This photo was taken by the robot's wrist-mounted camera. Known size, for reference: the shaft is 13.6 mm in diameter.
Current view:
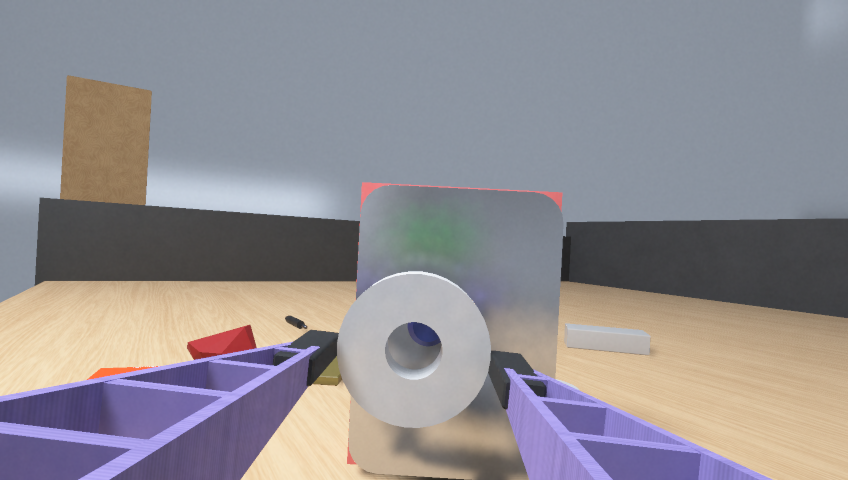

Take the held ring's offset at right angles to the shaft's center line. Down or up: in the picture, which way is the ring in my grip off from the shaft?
down

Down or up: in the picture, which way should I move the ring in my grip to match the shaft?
up

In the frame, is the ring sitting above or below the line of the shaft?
Below

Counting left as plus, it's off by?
4 mm

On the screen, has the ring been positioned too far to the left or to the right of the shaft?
It has been positioned too far to the left.

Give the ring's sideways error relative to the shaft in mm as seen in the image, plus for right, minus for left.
-4 mm
